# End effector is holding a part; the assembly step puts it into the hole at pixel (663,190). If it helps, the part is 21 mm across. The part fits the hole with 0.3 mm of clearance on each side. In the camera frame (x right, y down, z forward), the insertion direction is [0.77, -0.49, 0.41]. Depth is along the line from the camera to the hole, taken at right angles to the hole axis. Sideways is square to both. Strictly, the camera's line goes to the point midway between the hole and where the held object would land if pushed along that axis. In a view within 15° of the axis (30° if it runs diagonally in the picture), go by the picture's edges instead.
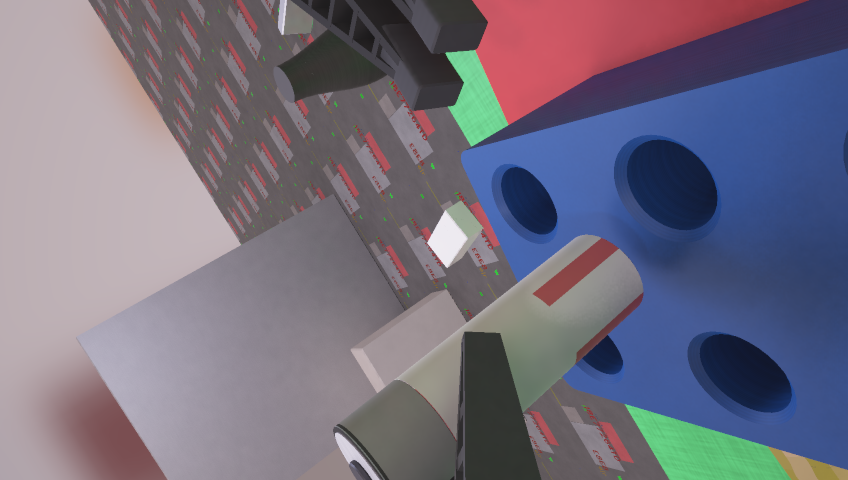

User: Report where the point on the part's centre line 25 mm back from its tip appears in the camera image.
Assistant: x=531, y=334

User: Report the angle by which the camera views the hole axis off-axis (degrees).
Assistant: 45.6

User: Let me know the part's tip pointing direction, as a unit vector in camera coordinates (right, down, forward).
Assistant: [0.75, -0.51, 0.42]

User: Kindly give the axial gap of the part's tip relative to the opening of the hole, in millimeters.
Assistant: 11.1

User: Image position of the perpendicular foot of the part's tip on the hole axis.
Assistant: x=631, y=215

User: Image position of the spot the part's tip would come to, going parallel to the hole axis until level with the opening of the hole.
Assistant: x=634, y=249

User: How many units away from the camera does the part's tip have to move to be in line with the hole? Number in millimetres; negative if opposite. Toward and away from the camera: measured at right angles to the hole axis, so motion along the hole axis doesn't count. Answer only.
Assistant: -19.6

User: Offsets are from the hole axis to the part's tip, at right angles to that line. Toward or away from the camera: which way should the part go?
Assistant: Toward the camera

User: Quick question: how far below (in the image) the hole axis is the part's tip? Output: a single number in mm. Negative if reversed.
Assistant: 6.3

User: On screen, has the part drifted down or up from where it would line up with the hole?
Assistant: Down

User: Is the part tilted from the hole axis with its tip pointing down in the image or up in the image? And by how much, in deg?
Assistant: 1.4° up
